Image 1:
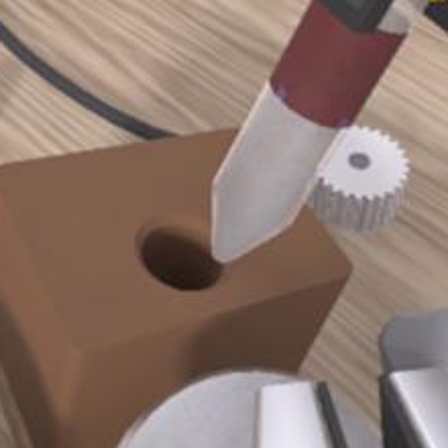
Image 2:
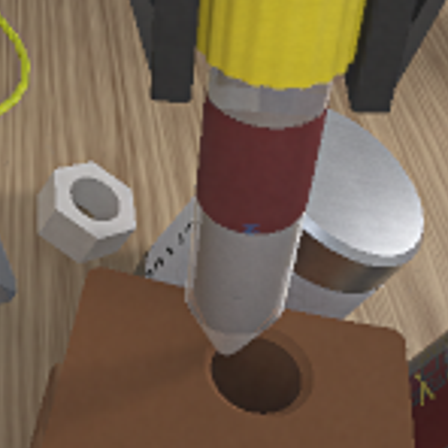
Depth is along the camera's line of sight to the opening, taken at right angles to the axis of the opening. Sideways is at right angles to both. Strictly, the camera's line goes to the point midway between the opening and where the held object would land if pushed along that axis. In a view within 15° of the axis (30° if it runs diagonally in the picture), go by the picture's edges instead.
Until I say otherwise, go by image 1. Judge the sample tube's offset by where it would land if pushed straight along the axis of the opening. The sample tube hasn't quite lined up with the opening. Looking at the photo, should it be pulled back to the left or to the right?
It should be pulled back to the left.
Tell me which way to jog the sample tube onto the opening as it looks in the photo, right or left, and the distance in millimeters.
Left, 8 millimeters
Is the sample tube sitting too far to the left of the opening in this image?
No
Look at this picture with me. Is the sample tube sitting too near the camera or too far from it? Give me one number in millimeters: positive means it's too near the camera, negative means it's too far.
-3 mm
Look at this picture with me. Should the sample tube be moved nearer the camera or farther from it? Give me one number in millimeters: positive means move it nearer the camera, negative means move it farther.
+3 mm
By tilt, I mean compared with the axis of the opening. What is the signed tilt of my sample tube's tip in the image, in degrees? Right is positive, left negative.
-7°
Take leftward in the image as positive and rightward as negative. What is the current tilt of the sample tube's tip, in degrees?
7°
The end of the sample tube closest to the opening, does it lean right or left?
It leans left.
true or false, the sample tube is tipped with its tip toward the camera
true
